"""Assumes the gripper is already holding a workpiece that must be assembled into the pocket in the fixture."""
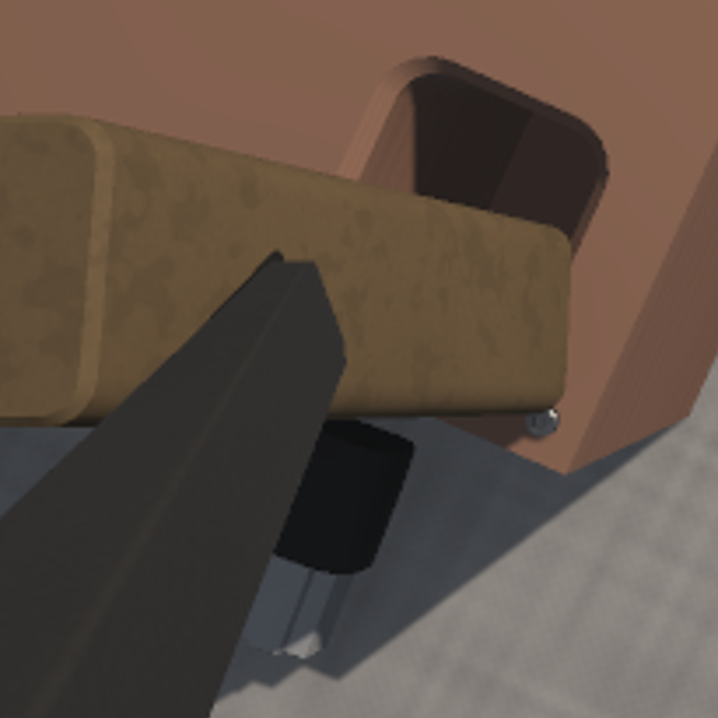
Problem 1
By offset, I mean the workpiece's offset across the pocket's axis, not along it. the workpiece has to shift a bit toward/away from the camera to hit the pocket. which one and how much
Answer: away, 2 mm
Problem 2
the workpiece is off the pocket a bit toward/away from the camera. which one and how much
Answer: toward, 2 mm
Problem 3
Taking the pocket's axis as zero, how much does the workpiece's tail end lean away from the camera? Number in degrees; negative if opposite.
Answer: 3
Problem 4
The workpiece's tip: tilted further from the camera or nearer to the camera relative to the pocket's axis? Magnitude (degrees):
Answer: 3° nearer
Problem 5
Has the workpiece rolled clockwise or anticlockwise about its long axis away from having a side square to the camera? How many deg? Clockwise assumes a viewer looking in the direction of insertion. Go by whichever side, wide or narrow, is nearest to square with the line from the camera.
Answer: 6° anticlockwise
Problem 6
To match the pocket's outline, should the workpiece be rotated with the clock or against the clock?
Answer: with
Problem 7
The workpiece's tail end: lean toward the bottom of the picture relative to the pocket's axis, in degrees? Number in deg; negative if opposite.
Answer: -8
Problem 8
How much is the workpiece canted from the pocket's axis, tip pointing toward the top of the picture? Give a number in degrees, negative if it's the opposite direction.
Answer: -8
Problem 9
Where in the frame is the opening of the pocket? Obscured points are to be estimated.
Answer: (462, 200)
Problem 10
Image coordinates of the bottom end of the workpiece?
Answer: (478, 319)
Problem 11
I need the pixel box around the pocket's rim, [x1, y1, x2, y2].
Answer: [316, 57, 607, 343]
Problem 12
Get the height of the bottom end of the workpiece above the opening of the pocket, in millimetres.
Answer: 4
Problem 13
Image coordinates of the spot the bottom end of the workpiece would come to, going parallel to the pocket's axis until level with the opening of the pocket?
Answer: (490, 317)
